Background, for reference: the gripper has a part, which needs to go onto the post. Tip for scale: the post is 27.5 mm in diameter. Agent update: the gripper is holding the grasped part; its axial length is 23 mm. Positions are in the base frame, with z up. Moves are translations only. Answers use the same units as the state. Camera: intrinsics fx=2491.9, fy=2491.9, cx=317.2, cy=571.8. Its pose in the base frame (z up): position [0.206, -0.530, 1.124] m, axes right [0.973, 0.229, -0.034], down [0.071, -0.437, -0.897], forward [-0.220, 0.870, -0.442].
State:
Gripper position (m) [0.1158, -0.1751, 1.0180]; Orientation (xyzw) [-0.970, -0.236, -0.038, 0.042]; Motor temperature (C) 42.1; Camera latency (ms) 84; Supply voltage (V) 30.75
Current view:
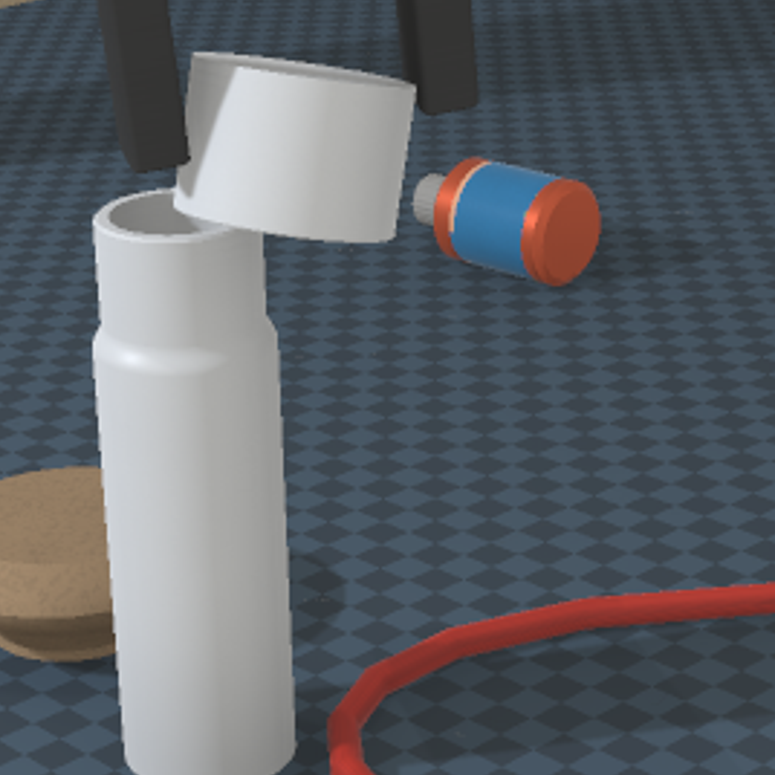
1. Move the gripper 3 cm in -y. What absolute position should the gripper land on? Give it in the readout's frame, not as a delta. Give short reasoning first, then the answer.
Now at [0.1158, -0.1751, 1.0180]
Move by [0.0000, -0.0300, 0.0000]
x: 0.1158 + 0.0000 = 0.1158
y: -0.1751 - 0.0300 = -0.2051
z: 1.0180 + 0.0000 = 1.0180
So: [0.1158, -0.2051, 1.0180]
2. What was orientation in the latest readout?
[-0.970, -0.236, -0.038, 0.042]
